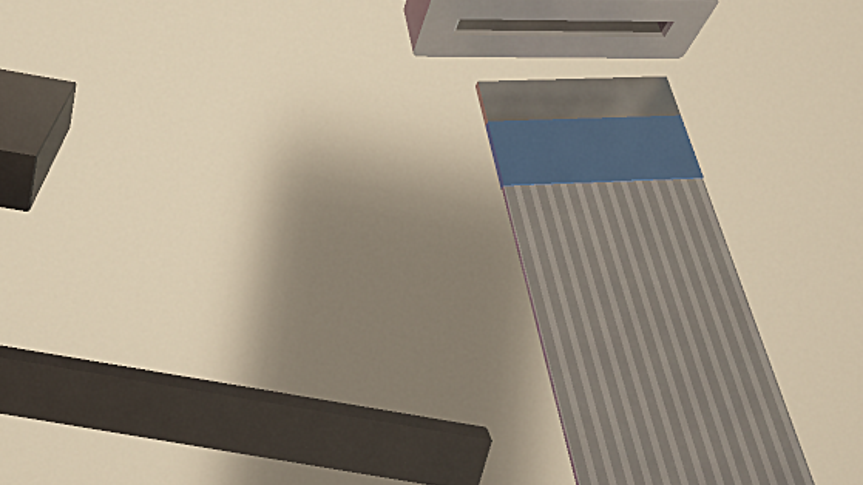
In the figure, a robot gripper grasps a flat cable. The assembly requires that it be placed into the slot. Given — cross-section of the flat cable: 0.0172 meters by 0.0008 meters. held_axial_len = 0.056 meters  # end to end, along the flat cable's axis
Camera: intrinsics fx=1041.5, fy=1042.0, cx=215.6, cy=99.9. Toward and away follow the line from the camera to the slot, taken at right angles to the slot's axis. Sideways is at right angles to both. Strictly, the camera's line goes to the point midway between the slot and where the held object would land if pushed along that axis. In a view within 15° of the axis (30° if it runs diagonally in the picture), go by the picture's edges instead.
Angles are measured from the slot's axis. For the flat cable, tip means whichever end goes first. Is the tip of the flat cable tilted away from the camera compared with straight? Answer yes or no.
no

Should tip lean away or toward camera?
away

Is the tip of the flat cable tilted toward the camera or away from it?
toward

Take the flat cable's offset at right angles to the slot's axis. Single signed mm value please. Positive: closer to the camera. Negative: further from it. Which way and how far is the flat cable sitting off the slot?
-6.8

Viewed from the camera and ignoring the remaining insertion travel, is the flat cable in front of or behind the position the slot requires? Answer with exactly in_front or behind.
behind
